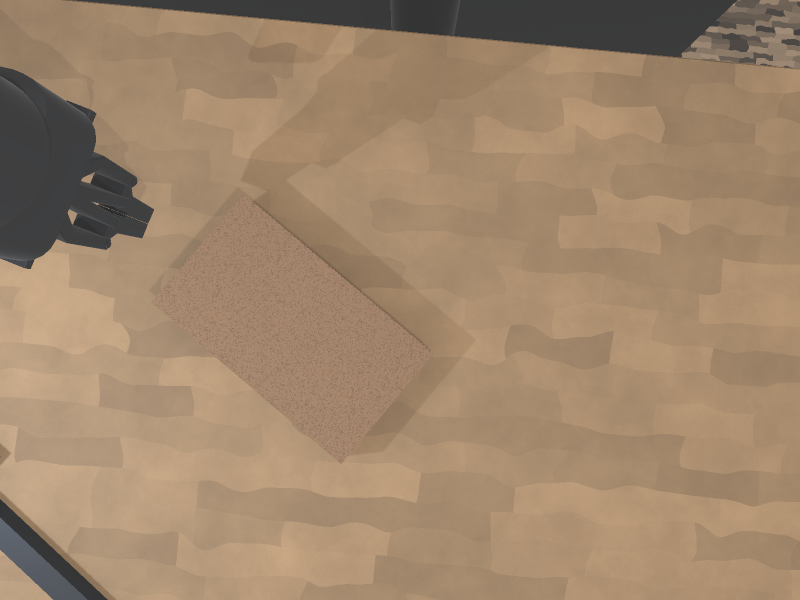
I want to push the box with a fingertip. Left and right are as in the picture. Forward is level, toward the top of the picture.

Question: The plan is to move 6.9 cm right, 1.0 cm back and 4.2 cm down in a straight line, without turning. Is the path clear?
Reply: Yes.
